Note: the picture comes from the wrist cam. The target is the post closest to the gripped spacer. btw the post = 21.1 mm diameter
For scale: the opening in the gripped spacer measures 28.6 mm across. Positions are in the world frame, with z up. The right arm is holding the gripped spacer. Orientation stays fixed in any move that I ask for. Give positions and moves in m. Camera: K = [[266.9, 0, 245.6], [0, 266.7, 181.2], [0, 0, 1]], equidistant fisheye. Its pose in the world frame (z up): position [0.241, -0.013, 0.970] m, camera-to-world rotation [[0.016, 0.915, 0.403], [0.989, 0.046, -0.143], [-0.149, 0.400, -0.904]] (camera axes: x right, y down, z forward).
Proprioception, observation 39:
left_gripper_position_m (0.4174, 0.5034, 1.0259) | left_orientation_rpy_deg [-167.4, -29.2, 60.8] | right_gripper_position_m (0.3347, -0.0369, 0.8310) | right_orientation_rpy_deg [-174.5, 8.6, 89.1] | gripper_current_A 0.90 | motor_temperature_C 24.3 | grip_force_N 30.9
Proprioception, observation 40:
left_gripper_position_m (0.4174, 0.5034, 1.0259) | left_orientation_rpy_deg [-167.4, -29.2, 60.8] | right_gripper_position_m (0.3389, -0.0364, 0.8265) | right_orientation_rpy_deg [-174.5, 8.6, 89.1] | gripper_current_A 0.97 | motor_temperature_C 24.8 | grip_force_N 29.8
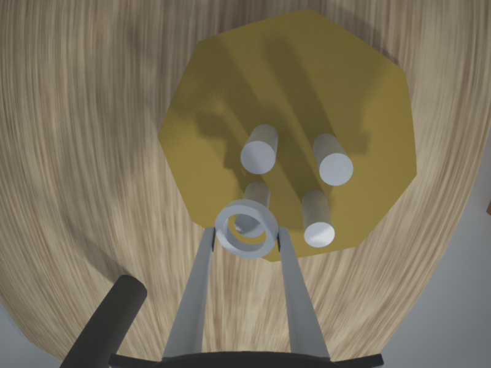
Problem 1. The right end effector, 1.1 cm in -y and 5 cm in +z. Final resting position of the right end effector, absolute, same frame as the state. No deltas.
(0.3389, -0.0474, 0.8765)
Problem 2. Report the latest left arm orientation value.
[-167.4, -29.2, 60.8]
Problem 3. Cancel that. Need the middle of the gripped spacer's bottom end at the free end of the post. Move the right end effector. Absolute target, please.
(0.3417, -0.0363, 0.8203)
